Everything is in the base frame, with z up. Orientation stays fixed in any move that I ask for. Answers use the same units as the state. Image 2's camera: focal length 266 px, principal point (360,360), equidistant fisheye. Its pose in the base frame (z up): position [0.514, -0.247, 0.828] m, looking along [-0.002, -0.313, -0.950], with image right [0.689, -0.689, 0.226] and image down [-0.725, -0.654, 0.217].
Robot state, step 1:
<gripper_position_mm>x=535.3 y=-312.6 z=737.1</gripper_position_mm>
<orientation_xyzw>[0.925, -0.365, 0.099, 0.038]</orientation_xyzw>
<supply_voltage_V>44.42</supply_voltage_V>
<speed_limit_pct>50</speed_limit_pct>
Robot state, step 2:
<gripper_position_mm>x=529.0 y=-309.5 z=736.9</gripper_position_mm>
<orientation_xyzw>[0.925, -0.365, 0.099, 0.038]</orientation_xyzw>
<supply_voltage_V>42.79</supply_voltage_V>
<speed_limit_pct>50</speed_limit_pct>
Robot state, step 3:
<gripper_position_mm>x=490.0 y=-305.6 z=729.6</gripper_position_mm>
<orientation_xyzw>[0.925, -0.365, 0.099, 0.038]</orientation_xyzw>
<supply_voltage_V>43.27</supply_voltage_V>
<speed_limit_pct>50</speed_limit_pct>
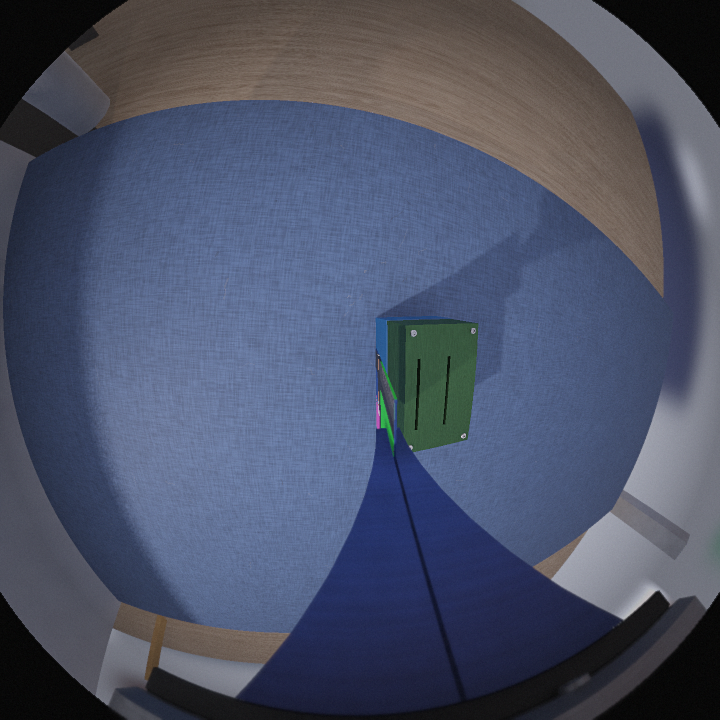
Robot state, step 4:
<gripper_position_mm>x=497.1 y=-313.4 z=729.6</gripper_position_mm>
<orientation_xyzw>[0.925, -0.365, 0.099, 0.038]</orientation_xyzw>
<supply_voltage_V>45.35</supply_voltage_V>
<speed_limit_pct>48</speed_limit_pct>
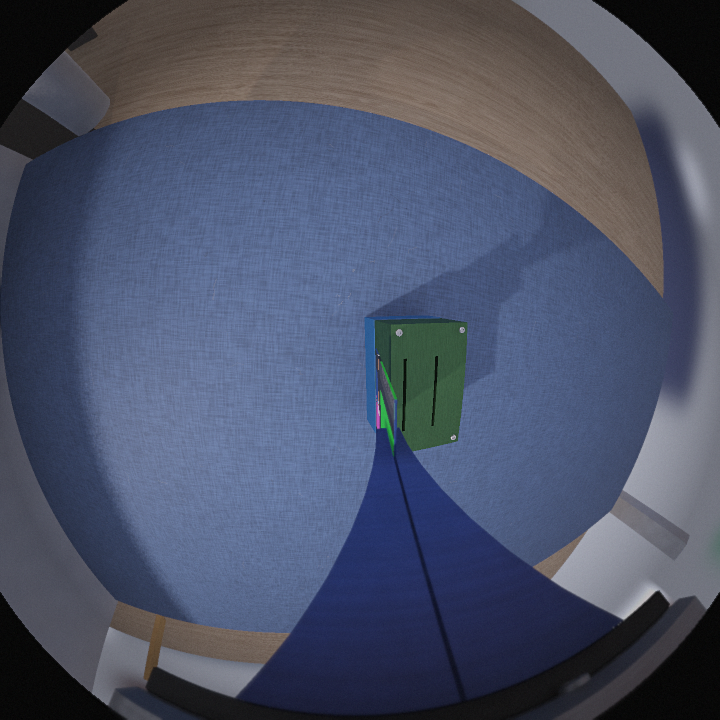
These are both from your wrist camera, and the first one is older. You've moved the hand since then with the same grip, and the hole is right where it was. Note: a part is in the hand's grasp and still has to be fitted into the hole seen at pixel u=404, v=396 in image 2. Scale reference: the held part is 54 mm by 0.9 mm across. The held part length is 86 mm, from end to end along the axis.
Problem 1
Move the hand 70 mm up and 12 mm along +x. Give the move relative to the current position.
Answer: x=12.0 y=0.0 z=70.0
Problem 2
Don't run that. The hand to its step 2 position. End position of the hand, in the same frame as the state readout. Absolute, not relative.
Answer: x=529.0 y=-309.5 z=736.9
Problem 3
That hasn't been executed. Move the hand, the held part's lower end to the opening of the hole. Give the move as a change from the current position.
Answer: x=9.0 y=-22.6 z=-5.4
